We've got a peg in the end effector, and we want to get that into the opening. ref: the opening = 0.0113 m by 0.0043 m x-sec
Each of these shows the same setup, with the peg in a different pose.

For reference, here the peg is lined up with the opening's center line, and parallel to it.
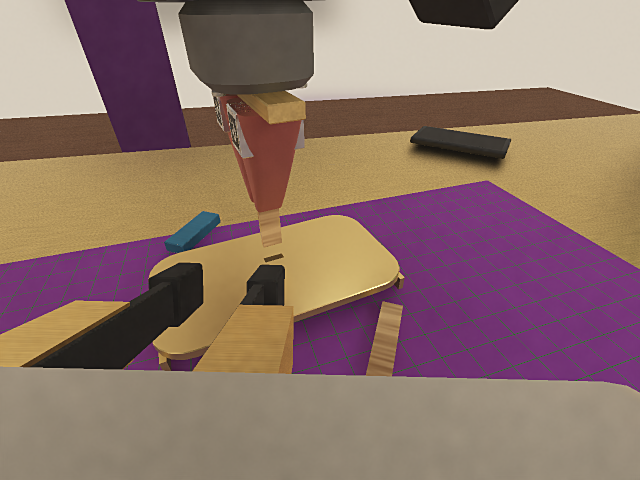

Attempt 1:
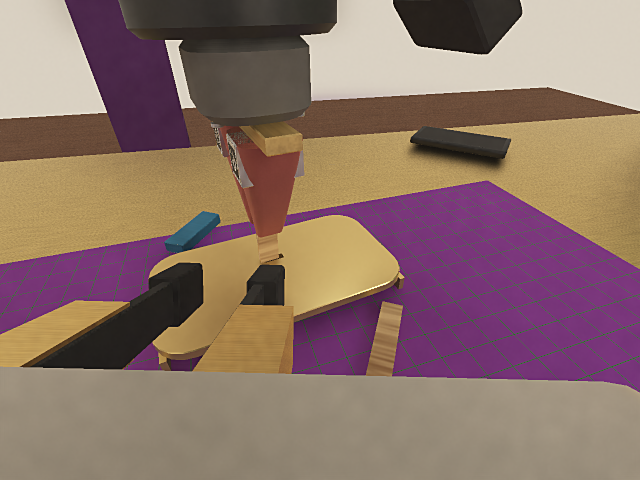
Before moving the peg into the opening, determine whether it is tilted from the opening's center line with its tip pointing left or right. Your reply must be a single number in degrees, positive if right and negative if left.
-1.5
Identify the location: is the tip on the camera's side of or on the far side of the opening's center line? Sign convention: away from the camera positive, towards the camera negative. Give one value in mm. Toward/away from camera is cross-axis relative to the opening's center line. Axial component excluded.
-0.5
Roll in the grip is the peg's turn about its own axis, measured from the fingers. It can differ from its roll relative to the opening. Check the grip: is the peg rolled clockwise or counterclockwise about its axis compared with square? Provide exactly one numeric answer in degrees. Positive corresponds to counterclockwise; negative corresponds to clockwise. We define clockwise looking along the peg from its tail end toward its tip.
0.0
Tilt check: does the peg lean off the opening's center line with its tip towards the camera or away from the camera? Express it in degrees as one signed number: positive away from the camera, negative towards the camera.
7.4
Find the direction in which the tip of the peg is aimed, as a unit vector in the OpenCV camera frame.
[-0.04, 0.73, 0.68]

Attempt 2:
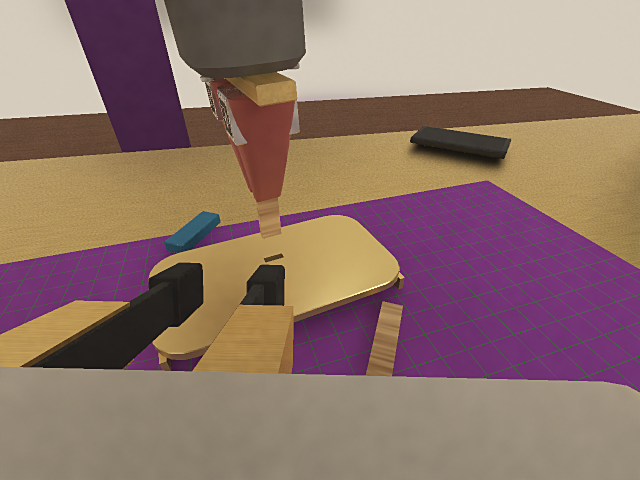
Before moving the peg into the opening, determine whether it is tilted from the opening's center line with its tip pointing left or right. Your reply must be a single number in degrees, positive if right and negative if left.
-0.1
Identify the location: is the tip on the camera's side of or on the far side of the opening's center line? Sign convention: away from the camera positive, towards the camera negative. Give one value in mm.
0.1
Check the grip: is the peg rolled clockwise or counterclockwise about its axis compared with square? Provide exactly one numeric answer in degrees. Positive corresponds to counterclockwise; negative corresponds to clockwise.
0.0
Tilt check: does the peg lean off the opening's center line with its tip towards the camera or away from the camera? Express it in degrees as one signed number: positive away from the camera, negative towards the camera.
0.0
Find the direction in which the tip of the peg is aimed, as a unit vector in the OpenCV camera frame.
[0.01, 0.81, 0.59]

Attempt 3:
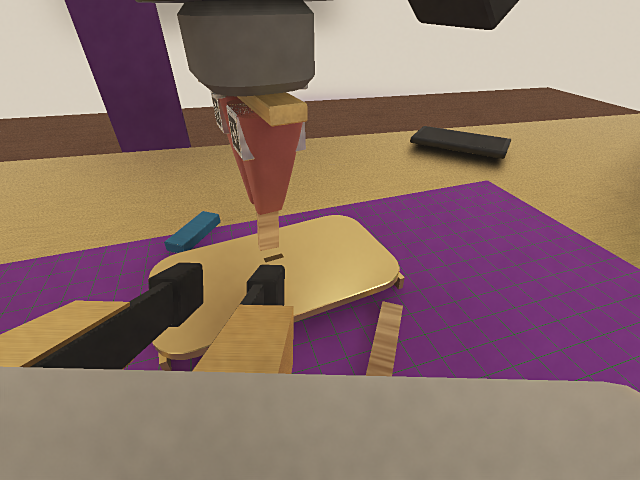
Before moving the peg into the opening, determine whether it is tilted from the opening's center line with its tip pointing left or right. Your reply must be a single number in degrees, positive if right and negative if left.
-4.6
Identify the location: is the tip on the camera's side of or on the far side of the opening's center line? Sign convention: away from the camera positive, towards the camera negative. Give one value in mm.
-3.2
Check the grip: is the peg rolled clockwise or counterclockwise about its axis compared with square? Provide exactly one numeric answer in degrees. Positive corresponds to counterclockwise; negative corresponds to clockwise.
-0.1
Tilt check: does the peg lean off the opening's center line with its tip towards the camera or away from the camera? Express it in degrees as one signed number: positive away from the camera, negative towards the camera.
-2.6
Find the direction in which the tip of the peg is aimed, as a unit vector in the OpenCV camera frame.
[-0.06, 0.84, 0.54]
